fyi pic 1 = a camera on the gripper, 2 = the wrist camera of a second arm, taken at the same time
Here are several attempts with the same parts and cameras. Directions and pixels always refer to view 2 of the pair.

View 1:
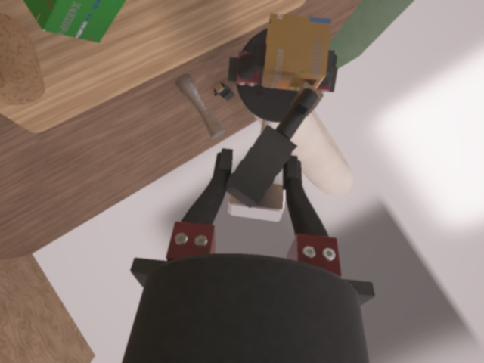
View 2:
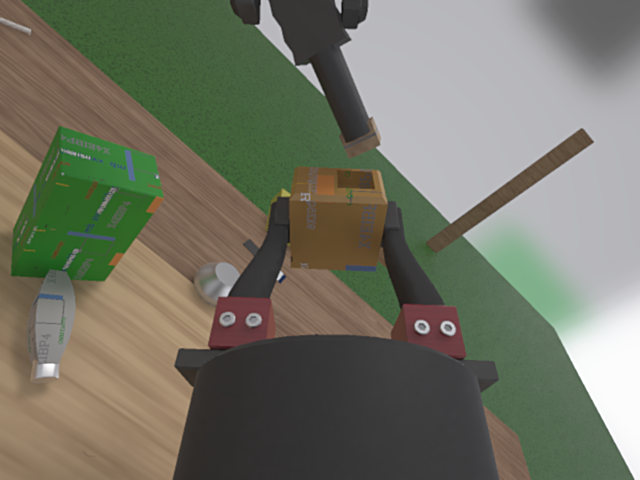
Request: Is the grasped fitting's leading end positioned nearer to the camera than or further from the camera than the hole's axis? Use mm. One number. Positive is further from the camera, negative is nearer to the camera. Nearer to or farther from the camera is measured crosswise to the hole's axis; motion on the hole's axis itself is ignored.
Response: 8.9
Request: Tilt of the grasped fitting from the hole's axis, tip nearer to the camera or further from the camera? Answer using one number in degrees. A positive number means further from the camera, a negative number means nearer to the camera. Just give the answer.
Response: -12.9
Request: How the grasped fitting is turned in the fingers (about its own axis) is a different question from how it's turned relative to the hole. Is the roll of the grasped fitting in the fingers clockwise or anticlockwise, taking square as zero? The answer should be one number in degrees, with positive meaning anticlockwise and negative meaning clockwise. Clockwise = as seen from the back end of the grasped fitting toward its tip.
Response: -10.2
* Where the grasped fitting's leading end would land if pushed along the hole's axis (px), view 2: (363, 169)

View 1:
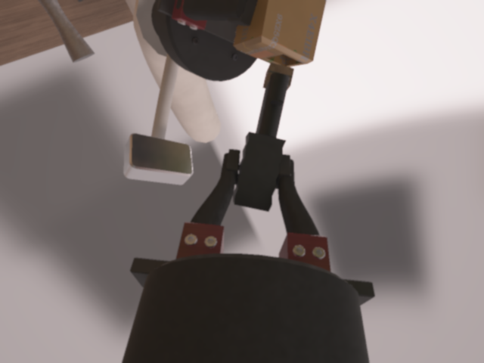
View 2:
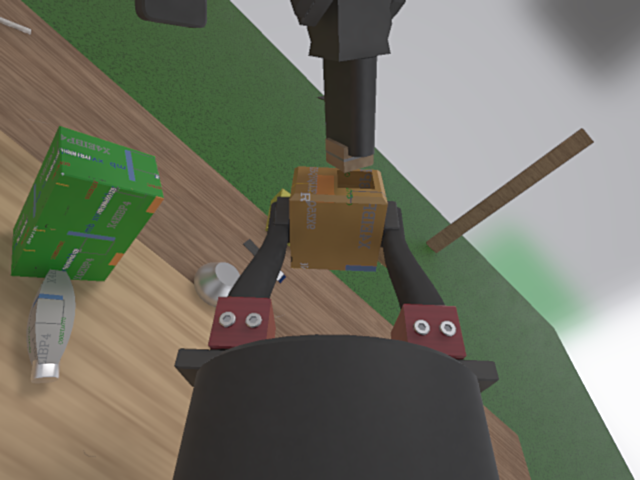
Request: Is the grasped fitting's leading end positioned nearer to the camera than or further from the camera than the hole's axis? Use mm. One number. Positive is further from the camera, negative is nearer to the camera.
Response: 1.1
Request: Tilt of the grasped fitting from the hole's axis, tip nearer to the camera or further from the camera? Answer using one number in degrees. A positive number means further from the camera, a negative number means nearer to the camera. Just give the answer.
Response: -4.3
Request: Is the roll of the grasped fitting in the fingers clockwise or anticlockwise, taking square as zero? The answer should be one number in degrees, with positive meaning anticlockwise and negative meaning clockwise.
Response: -4.9
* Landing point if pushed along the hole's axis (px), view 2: (348, 177)

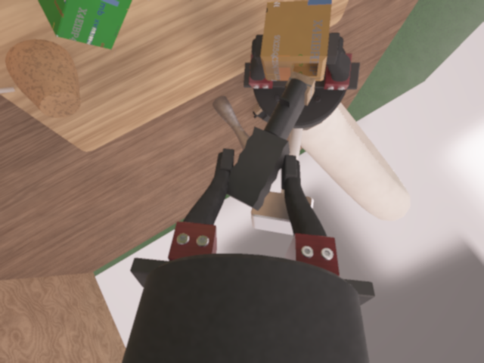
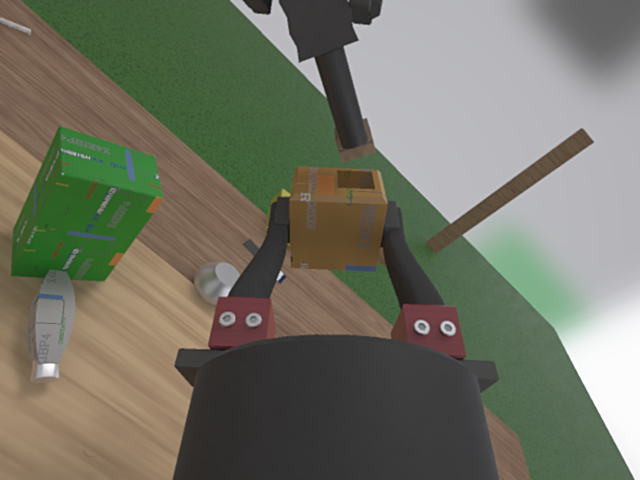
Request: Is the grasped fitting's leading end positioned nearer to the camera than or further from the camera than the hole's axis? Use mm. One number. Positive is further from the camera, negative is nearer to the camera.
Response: 4.7
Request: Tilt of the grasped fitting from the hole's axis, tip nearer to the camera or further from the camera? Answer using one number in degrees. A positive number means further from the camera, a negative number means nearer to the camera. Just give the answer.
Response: -1.0
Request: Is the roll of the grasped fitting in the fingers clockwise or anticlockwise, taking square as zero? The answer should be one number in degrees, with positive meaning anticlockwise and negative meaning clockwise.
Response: 13.6
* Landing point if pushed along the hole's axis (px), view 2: (355, 173)

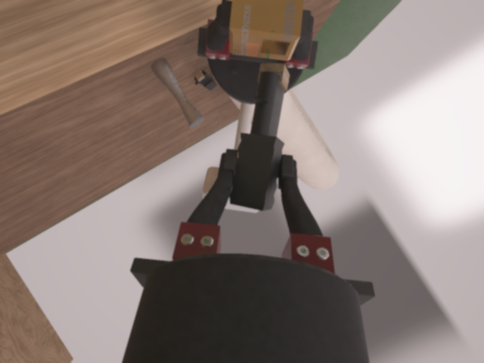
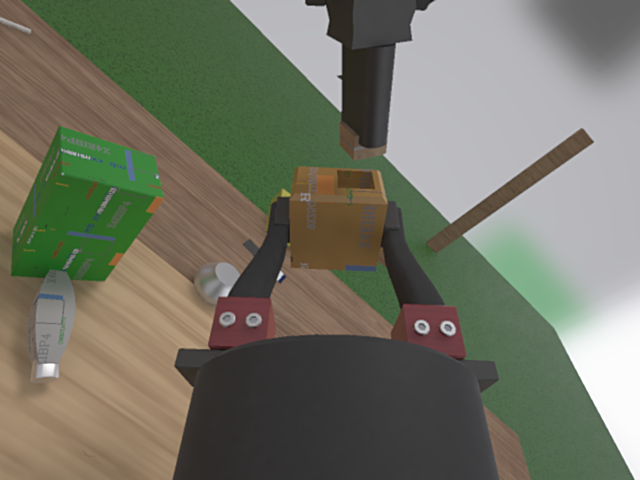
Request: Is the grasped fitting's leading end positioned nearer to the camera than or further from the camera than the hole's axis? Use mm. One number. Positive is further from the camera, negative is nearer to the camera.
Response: 1.4
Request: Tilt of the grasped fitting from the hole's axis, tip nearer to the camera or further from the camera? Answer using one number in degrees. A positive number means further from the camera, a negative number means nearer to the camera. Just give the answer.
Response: 3.4
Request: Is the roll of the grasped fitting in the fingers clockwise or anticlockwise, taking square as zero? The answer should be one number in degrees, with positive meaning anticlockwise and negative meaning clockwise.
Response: 20.3
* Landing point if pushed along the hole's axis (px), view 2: (359, 178)

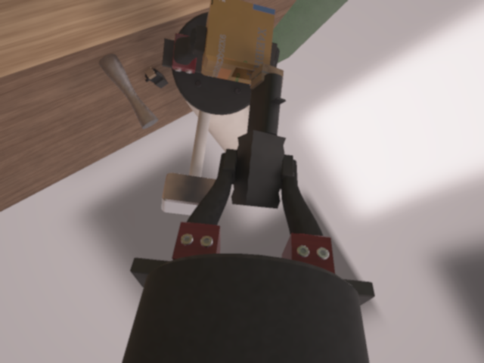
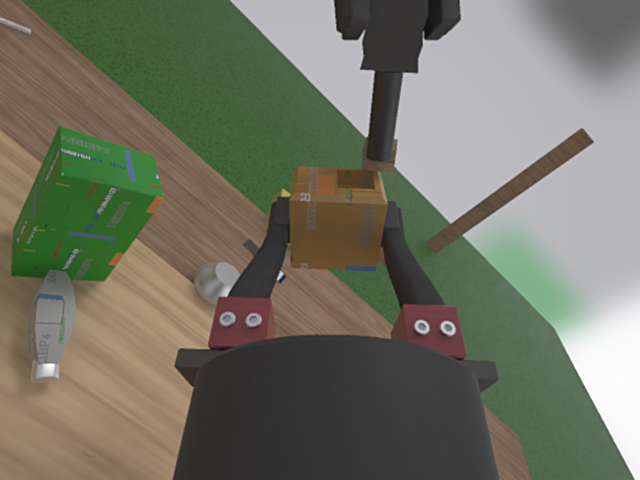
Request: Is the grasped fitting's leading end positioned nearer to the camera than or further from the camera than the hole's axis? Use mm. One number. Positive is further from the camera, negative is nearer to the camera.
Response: 13.2
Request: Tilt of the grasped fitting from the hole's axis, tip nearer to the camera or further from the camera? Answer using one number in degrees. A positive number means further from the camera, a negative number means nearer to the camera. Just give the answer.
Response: -3.1
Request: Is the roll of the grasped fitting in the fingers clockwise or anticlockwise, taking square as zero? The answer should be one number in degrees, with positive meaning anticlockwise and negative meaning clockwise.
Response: -24.5
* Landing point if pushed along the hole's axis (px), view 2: (378, 166)

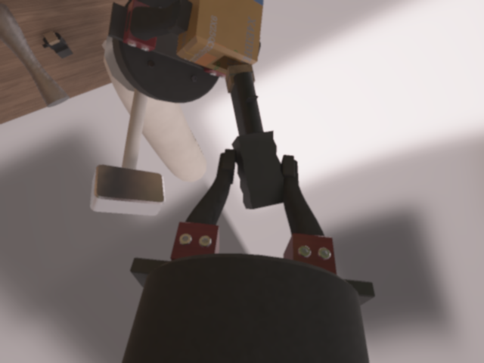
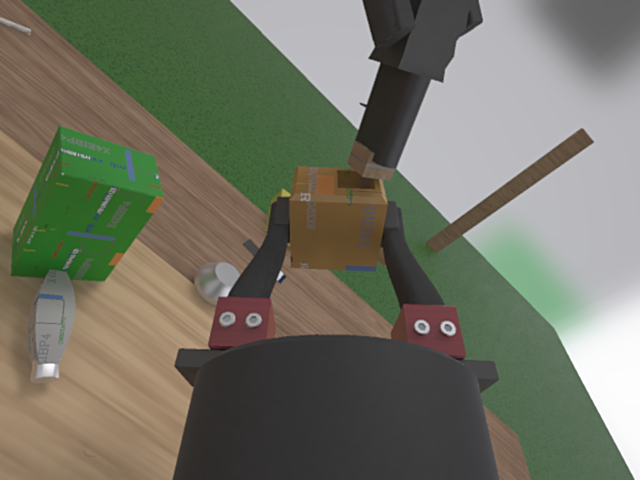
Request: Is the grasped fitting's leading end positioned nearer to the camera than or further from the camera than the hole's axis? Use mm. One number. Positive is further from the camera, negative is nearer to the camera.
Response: 2.4
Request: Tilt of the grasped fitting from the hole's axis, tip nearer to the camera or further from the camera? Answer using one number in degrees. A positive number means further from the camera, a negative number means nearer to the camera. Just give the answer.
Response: -12.2
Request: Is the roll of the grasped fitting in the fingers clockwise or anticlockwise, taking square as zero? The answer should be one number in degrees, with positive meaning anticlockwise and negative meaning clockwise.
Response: -11.2
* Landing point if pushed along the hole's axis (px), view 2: (367, 177)
